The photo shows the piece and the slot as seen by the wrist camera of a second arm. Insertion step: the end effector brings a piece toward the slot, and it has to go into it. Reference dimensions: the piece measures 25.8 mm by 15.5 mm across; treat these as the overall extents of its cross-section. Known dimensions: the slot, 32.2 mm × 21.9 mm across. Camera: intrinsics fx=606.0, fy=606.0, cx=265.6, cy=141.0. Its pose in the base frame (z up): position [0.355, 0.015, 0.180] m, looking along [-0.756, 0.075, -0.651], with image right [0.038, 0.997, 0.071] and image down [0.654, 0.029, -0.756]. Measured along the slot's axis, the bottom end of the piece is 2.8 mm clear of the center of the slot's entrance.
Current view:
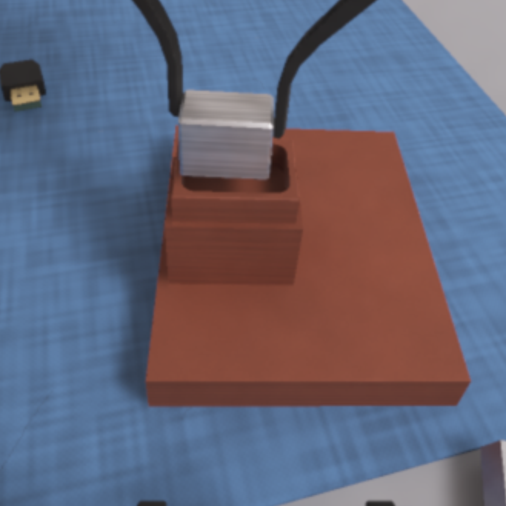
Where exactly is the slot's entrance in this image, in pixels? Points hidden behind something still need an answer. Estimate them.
[236, 166]
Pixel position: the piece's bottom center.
[225, 161]
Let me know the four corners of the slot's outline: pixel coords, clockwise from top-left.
[184, 141], [286, 144], [291, 193], [180, 191]
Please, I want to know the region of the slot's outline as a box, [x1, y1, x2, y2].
[180, 141, 291, 193]
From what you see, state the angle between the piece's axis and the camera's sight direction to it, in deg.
48.4 deg
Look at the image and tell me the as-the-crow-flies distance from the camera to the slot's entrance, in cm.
18.4 cm
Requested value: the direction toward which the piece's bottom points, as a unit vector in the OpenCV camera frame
[-0.06, 0.77, 0.64]
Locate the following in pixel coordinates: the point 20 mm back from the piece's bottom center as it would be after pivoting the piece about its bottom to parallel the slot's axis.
[227, 108]
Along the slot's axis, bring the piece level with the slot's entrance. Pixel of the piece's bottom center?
[225, 168]
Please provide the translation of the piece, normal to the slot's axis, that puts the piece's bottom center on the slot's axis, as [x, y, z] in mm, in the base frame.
[-1.0, 3.1, 0.0]
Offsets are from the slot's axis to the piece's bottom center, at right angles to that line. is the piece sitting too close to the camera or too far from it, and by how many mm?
too close to the camera, 1.1 mm
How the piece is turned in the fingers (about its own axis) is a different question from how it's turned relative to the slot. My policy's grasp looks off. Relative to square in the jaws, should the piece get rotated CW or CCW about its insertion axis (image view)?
CW
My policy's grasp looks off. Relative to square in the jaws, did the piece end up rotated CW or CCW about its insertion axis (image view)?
CCW
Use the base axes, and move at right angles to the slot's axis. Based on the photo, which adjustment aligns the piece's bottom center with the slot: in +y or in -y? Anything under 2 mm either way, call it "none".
+y
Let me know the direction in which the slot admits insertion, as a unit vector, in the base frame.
[0.00, 0.00, -1.00]
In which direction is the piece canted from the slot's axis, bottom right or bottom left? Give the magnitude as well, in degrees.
Right, 0.6 deg
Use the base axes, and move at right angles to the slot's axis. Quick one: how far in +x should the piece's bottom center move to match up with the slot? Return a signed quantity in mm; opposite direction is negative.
-1.0
